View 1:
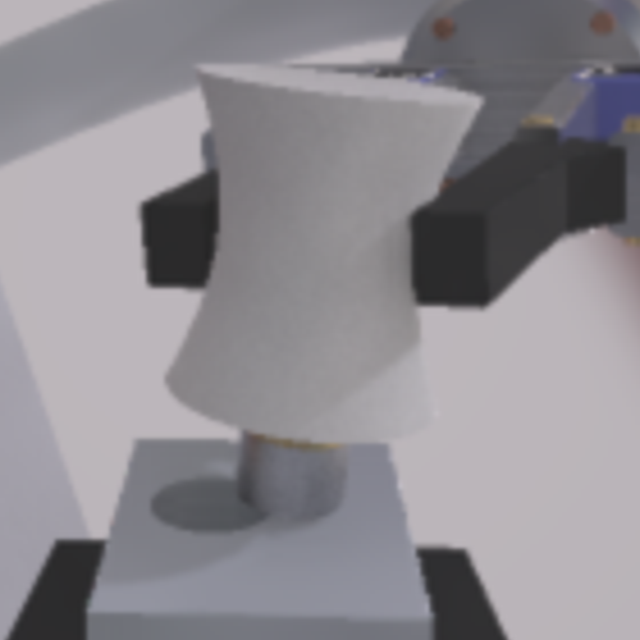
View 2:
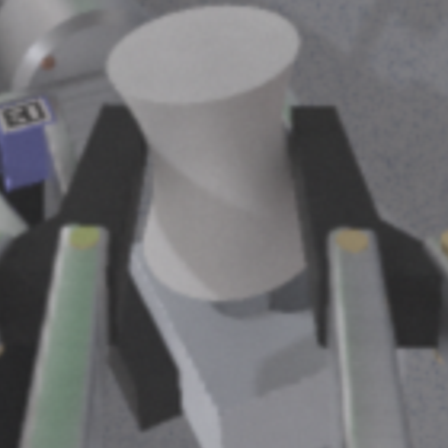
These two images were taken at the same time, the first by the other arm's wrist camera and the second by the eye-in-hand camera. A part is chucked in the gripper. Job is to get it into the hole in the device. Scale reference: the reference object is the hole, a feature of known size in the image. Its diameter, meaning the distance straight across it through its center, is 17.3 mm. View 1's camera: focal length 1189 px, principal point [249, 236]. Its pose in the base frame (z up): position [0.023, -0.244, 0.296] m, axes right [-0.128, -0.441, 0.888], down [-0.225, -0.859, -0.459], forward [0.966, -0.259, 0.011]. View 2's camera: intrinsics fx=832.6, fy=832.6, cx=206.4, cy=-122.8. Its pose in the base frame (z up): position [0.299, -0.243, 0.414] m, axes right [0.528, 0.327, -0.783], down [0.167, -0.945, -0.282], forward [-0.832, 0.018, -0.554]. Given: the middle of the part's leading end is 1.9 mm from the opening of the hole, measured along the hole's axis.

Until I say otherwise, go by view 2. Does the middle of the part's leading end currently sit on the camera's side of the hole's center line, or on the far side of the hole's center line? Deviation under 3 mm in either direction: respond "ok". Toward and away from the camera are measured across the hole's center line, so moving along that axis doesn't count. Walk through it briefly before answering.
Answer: View 2: tip at [242, 290], hole at [288, 283]
View 1: tip at [288, 495], hole at [212, 503]
Let g be the gap along the axis, d the offset away from view 2's camera, and s the offset to the right in view 2
s ≈ -9.8 mm
In view 2 it looks -1.2 mm out along the axis: 0.77 g + 0.64 d + 0.02 s = -1.2
In view 1 it looks 1.2 mm out along the axis: 0.9 g - 0.38 d + 0.2 s = 1.2
Solving: g = 1.9 mm, d = -3.8 mm
Answer: Camera's side
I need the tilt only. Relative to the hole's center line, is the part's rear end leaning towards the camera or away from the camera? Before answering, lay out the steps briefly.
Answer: Tip at [242, 290]
50 mm back along its center line: [207, 81]
If it were straight, that would be at [227, 72]
The difference has a component of 6.4 px towards the camera
At about 2.43 px/mm, that's 6.4 / 2.43 = 2.6 mm
Its rear end leans asin(2.6 / 50) = 3° that way, so its tip points away from the camera
Answer: Towards
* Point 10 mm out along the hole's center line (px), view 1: [212, 436]
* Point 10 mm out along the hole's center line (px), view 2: [286, 242]
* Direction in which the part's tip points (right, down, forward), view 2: [0.14, 0.95, 0.28]
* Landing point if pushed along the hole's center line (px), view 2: [242, 297]
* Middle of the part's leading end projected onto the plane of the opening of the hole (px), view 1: [288, 507]
